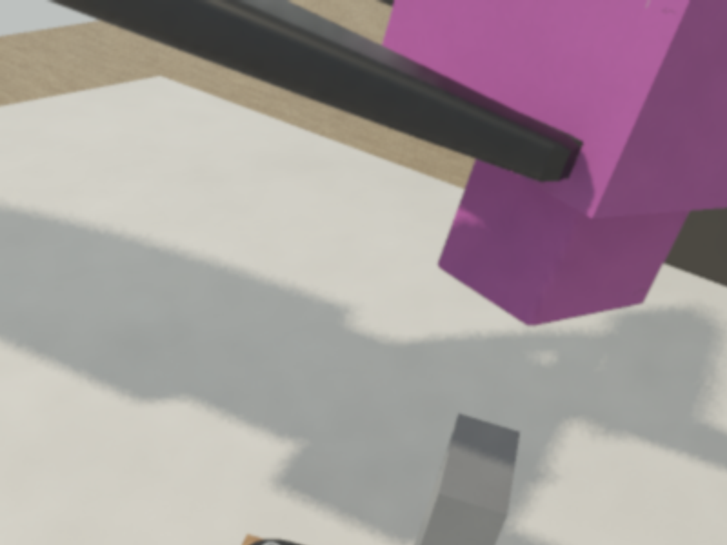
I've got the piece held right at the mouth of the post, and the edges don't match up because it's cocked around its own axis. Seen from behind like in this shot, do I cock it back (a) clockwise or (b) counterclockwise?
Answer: b
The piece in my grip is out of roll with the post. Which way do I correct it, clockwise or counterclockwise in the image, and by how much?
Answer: Counterclockwise, by 34°.
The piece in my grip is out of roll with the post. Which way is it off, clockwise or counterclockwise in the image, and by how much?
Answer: Clockwise, by 34°.
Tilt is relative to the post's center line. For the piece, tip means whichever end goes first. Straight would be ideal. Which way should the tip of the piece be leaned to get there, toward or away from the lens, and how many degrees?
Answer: Away from the lens, 4°
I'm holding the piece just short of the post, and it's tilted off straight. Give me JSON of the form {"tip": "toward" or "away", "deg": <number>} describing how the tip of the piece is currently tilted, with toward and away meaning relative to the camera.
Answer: {"tip": "toward", "deg": 4}
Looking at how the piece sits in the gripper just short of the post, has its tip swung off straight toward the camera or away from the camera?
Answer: Its tip has swung 4° toward the camera.
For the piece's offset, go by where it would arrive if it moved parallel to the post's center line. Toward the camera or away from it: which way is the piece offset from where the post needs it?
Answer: Away
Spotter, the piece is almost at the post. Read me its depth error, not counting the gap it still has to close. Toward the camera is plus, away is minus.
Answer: -2.4 mm
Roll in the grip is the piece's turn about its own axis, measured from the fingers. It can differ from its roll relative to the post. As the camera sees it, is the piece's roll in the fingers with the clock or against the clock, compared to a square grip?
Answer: with the clock
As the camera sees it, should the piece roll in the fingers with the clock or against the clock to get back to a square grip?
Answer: against the clock
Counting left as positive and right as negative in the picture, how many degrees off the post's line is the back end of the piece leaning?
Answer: -3°
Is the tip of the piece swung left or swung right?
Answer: It's swung left.
